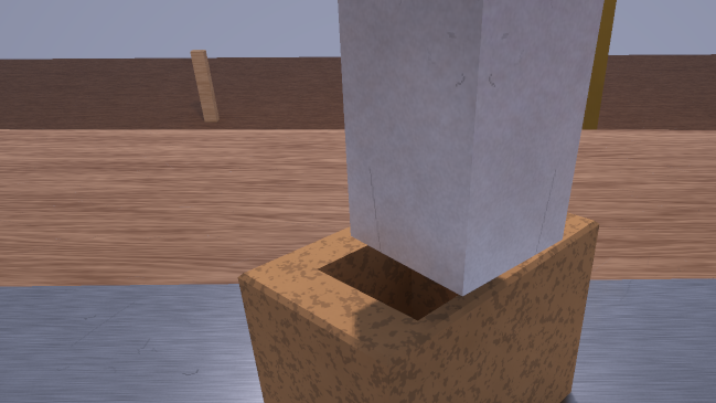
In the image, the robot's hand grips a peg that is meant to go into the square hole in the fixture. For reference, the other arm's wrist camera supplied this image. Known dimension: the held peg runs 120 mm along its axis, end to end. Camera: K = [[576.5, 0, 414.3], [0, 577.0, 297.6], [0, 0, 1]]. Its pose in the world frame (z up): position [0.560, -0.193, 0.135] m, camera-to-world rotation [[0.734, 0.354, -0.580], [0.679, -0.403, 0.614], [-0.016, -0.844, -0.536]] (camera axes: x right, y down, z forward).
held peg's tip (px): (456, 237)
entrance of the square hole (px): (413, 266)
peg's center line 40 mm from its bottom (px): (468, 44)
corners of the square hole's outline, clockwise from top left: (317, 269), (410, 224), (509, 262), (417, 320)
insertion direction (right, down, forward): [0.02, 0.84, 0.54]
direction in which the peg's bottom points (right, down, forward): [-0.01, 0.83, 0.56]
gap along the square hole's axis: 13 mm
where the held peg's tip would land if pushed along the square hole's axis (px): (455, 286)
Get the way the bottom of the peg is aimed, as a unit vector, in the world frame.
[-0.04, 0.00, -1.00]
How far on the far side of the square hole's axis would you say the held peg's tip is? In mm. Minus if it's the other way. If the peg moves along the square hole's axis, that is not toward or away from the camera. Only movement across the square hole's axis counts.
-10
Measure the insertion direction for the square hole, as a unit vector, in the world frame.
[0.00, 0.00, -1.00]
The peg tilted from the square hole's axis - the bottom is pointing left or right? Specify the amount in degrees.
left, 2°
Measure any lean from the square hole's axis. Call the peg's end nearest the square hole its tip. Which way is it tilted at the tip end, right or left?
left
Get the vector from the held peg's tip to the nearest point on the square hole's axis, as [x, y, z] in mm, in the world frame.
[-13.9, 0.6, 0.0]
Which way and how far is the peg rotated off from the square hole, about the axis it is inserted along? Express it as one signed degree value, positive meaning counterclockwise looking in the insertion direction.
-3°
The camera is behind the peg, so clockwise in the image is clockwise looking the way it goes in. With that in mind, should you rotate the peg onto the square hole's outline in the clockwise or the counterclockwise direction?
Rotate it in the counterclockwise direction.
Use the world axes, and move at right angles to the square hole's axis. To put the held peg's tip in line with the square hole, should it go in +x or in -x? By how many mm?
-x, 14 mm
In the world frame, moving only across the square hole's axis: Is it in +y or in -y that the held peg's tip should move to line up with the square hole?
+y
